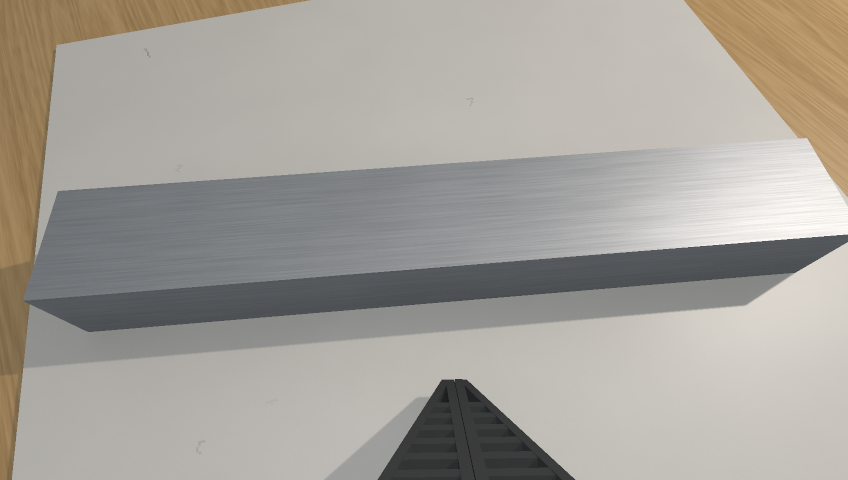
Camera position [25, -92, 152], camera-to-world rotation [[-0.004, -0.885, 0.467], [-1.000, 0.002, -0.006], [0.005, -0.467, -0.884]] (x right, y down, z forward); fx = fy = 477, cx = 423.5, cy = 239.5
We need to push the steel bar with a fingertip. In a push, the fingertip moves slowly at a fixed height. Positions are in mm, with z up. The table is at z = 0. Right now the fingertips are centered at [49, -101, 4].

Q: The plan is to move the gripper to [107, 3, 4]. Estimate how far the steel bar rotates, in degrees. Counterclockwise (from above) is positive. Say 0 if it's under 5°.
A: -14

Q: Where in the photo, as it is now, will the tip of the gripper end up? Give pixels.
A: [152, 231]

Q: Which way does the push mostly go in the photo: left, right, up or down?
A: left

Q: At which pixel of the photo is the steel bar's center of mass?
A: [450, 234]

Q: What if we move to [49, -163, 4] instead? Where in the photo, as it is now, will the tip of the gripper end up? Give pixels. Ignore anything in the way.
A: [661, 400]

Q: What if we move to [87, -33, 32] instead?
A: [211, 246]

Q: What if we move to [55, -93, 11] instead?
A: [427, 375]
